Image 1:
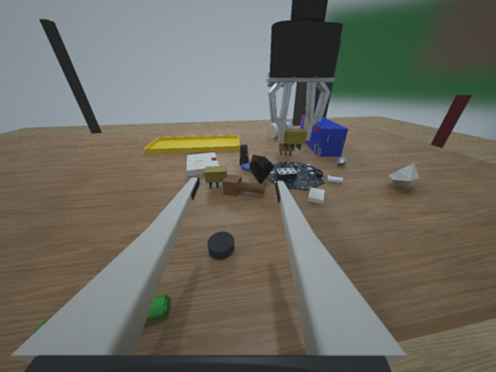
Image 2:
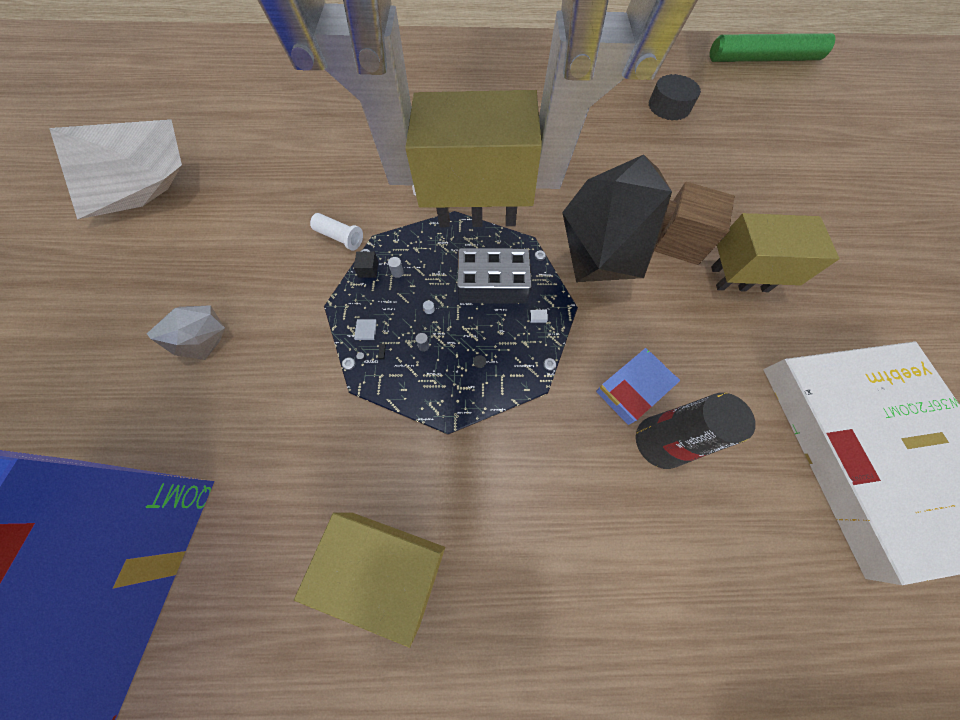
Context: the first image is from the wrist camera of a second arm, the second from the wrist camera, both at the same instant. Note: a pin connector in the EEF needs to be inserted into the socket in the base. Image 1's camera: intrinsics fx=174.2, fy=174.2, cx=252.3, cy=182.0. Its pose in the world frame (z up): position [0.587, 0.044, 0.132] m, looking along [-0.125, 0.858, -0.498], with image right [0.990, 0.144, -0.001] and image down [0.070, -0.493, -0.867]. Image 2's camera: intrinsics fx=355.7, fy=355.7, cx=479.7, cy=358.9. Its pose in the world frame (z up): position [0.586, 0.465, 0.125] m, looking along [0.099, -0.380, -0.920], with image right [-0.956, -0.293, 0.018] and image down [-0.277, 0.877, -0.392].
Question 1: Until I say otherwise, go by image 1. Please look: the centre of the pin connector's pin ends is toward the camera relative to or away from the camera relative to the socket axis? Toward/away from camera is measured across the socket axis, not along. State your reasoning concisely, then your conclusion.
Image 1: bottom at (291, 148), socket at (286, 170)
Image 2: bottom at (477, 210), socket at (494, 267)
Let g be the gap along the axis, d the offset away from image 1's camera, and s the offset to the right in image 1
s ≈ 5.3 mm
In image 1 it looks 42.8 mm out along the axis: 0.9 g + 0.43 d = 42.8
In image 2 it looks 19.6 mm out along the axis: 0.61 g - 0.76 d + 0.22 s = 19.6
Solving: g = 42.8 mm, d = 10.1 mm
=> Away
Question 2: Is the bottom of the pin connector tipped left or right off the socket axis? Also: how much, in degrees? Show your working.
Bottom at (291, 148)
30 mm back along its center line: (294, 132)
If it were straight, that would be at (293, 132)
The difference has a component of 0.8 px right
At about 0.57 px/mm, that's 0.8 / 0.57 = 1.4 mm
Its tail end leans asin(1.4 / 30) = 3° that way, so its bottom points left
=> Left, 3 degrees
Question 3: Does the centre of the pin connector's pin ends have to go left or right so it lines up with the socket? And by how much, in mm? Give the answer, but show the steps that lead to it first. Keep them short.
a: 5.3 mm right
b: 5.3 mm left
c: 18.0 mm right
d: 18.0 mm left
Bottom at (291, 148), socket at (286, 170)
Gap along the axis ≈ 42.6 mm
Pushed straight in, it lands at (289, 168)
Its miss has a component of 2.7 px right
Scale that way ≈ 0.51 px/mm
Offset = 2.7 / 0.51 = 5.3 mm
=> b
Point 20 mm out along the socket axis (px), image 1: (287, 161)
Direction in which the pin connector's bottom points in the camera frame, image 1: [-0.05, 0.86, 0.51]
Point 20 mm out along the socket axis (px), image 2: (496, 238)
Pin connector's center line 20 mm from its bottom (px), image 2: (475, 161)
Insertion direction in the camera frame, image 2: [-0.02, 0.39, 0.92]
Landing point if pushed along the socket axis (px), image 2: (476, 279)
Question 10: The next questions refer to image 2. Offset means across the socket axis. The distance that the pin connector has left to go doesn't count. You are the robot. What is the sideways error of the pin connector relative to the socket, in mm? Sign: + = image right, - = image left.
-8.2 mm
